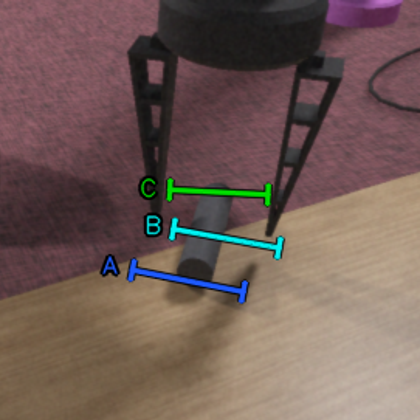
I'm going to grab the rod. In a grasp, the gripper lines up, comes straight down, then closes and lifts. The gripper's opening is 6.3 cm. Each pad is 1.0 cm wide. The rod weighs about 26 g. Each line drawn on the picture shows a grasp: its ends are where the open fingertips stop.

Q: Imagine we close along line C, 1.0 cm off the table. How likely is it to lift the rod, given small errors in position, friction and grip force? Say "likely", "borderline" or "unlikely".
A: unlikely
